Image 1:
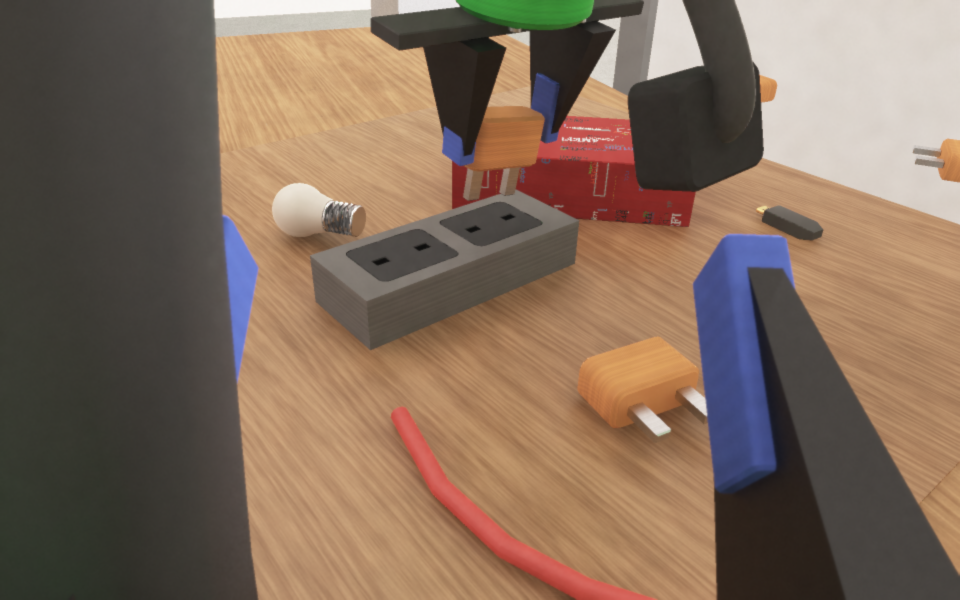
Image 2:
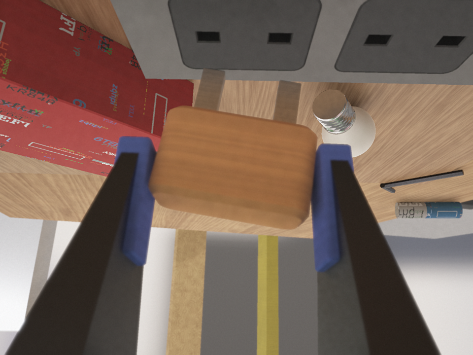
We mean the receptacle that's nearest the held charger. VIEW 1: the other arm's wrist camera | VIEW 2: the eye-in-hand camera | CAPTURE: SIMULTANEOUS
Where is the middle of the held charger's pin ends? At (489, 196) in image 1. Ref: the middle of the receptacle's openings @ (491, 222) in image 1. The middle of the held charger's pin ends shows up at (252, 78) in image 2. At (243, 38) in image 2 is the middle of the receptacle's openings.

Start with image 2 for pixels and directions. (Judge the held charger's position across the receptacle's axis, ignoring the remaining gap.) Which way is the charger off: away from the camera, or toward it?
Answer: toward
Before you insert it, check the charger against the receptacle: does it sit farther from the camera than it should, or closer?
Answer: Closer
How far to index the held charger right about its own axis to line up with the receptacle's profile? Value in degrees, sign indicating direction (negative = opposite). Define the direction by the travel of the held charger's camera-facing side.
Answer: -1
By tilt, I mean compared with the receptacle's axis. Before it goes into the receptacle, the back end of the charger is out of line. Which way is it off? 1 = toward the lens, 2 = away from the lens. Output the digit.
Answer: 1
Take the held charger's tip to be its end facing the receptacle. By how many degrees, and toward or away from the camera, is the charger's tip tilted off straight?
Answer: 3 degrees, away from the camera.
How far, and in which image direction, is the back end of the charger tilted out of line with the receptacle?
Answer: 8° to the left
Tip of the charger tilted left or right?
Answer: Right
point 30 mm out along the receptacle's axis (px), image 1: (492, 164)
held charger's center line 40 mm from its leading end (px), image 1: (504, 113)
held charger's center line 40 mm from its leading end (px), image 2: (227, 210)
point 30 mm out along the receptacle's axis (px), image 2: (241, 127)
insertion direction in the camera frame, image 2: [0.03, -0.96, 0.29]
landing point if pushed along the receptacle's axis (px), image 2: (252, 35)
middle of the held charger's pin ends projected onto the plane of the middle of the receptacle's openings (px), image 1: (488, 224)
